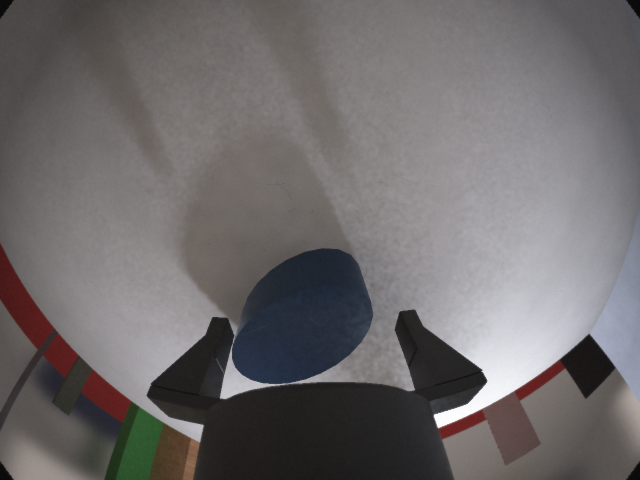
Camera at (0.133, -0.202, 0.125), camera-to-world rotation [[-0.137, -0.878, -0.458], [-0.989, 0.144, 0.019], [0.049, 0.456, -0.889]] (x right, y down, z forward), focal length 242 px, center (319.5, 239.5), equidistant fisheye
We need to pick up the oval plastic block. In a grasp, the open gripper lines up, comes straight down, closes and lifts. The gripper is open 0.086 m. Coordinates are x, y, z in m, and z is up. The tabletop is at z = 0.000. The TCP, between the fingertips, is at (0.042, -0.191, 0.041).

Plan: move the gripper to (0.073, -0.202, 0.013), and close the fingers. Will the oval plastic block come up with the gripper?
No

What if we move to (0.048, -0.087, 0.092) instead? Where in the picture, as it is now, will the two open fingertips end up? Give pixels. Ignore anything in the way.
(67, 372) and (177, 413)

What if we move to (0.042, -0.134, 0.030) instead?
(158, 315) and (289, 321)
